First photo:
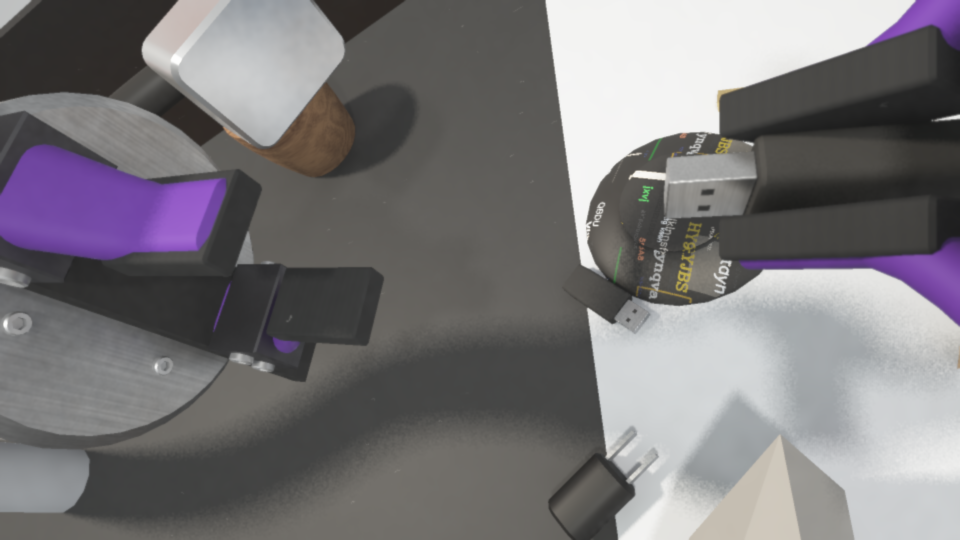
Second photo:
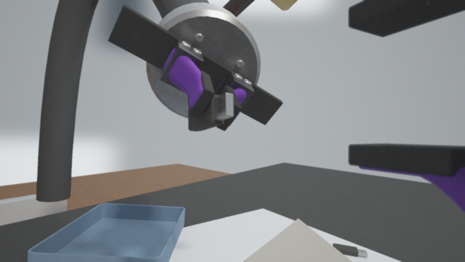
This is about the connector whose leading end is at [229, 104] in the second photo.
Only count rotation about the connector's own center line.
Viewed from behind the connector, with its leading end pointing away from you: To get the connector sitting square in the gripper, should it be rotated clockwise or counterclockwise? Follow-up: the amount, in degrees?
counterclockwise, 20 degrees
